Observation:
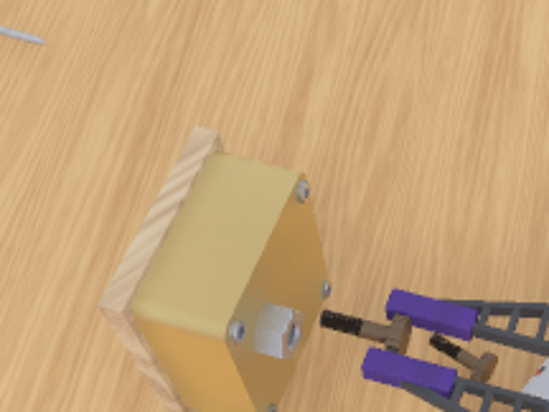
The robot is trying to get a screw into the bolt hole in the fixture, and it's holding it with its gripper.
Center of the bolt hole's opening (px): [293, 335]
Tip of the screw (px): [322, 317]
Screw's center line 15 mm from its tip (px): [368, 330]
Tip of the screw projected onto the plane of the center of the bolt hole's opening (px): [303, 312]
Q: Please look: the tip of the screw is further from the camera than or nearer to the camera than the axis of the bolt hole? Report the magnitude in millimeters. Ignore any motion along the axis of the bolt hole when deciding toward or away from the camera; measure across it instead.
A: Can't tell exactly from this view: probably between 5.0 mm nearer and 5.0 mm further. A closer look or another angle would help.
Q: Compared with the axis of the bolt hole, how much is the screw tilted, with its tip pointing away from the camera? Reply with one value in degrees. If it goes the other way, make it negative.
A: 0
